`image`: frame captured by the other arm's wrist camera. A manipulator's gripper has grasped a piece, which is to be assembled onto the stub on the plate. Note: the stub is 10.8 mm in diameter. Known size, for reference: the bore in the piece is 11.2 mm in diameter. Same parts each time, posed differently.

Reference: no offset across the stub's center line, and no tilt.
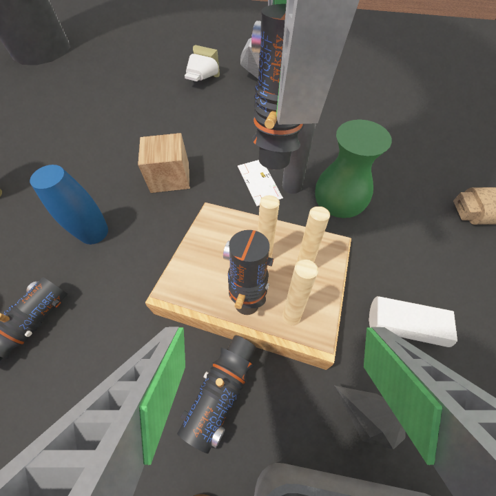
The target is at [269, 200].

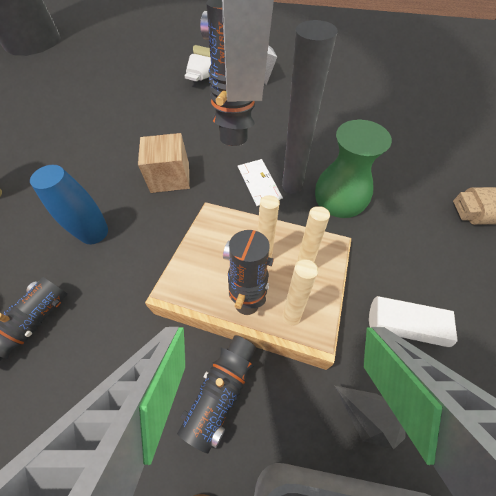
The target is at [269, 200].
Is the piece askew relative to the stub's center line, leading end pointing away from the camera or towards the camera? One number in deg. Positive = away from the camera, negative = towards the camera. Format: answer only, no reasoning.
0

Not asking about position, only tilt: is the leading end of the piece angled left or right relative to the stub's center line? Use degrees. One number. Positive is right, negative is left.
0

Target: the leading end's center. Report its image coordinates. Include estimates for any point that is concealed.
[233, 138]

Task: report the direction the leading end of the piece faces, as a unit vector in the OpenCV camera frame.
[-0.02, 0.62, 0.79]

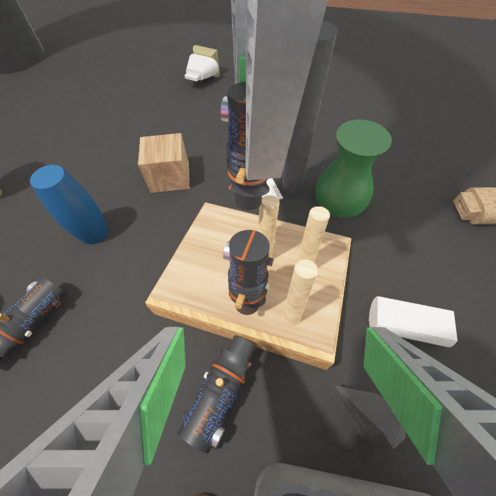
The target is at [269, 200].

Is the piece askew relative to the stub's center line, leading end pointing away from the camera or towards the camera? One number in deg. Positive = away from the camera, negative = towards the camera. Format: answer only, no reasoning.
0

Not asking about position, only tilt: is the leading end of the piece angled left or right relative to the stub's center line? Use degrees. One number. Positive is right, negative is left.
0

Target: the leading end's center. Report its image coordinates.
[248, 201]

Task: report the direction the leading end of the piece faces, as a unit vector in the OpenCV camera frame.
[-0.02, 0.62, 0.79]

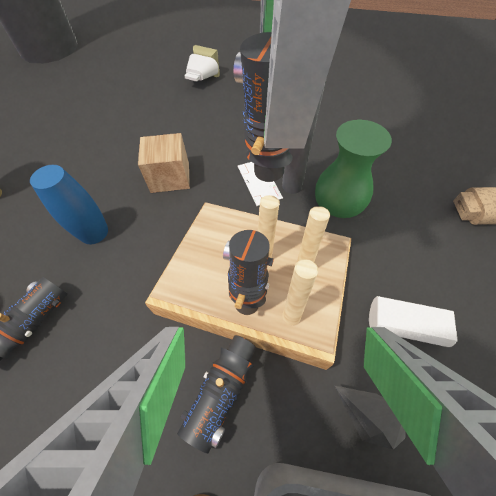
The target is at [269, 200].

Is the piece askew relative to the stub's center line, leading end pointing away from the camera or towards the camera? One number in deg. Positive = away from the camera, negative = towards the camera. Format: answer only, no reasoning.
9

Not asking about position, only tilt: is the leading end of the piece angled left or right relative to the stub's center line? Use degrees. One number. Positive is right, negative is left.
4

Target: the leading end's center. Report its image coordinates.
[269, 171]

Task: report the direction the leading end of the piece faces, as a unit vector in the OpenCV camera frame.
[0.07, 0.50, 0.86]

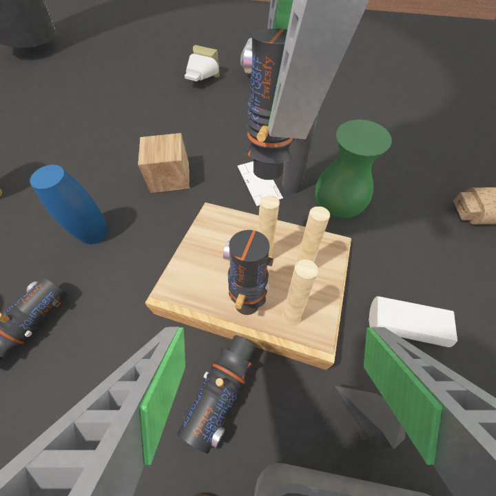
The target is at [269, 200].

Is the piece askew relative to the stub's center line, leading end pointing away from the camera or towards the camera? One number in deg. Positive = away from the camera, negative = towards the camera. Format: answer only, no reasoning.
-2

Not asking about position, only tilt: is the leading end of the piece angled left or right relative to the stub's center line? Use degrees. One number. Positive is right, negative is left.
1

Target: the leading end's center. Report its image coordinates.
[267, 171]

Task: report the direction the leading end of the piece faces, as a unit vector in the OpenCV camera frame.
[-0.01, 0.65, 0.76]
